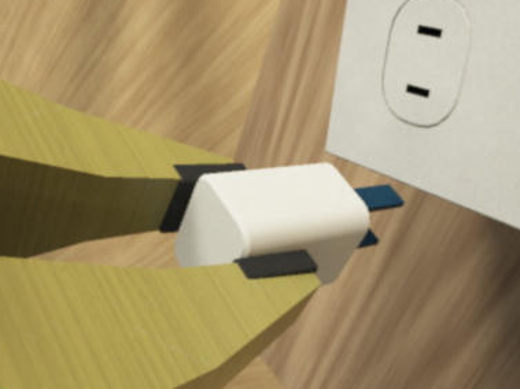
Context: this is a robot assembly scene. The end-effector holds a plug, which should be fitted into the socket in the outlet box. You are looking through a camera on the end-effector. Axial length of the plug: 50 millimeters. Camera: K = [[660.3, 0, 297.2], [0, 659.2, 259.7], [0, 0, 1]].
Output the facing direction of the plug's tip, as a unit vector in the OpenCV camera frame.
[0.77, -0.16, 0.62]
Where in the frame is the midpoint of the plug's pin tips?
(383, 214)
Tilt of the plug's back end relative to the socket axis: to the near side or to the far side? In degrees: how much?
far side, 1.2 degrees
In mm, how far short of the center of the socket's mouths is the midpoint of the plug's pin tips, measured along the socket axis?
2.9 mm
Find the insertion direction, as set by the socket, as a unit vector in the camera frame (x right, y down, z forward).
[0.75, -0.17, 0.64]
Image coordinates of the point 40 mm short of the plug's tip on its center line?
(247, 238)
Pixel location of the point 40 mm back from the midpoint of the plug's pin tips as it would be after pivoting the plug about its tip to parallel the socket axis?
(249, 240)
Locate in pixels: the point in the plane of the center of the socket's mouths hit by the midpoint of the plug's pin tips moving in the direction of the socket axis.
(392, 213)
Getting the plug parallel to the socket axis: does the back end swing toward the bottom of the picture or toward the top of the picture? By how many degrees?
down, 0.6 degrees
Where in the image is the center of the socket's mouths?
(423, 61)
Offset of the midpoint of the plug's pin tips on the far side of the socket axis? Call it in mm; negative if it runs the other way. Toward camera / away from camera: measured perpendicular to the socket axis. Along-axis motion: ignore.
+12.0
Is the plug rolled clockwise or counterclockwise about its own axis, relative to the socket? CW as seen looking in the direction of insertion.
clockwise
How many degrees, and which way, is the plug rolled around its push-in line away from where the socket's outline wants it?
24.4° clockwise.
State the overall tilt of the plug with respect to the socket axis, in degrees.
1.3 degrees
